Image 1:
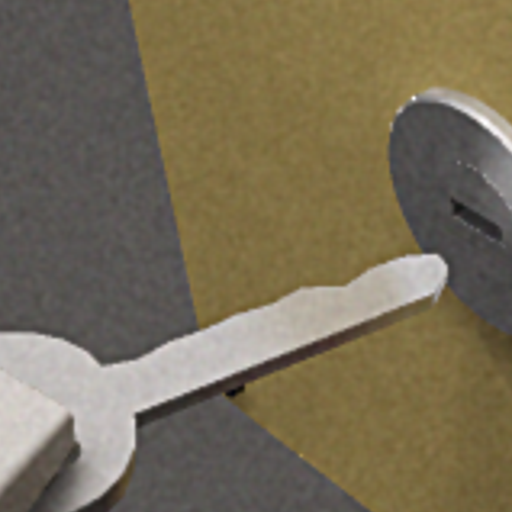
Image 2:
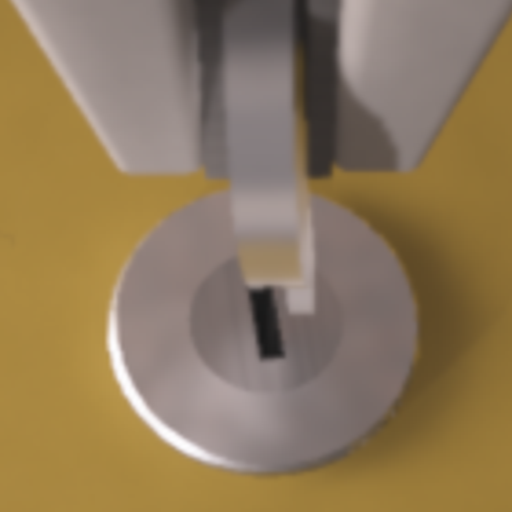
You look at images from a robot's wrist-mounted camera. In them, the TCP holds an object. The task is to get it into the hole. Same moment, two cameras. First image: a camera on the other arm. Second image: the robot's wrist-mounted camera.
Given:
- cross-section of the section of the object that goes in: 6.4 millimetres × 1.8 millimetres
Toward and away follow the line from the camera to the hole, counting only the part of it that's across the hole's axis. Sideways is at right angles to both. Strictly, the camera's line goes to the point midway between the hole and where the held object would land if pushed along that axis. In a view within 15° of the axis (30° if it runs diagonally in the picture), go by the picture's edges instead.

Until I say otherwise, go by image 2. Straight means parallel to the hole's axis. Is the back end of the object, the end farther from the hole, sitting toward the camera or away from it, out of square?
Toward the camera
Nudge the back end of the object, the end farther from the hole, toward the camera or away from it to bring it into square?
Away from it
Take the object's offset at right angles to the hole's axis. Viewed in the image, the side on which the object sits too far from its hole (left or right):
Right
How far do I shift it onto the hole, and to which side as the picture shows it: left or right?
2.6 mm to the left
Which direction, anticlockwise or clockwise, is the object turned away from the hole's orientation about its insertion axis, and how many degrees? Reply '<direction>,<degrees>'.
clockwise,9
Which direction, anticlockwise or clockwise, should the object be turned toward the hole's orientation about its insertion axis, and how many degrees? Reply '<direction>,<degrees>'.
anticlockwise,9
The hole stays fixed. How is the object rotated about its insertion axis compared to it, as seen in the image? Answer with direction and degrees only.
clockwise 9 degrees
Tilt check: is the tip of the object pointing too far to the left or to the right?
right
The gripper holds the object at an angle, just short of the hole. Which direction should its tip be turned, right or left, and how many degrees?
Left, 5 degrees
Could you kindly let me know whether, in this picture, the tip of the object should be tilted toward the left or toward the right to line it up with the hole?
The tip should be tilted toward the left.
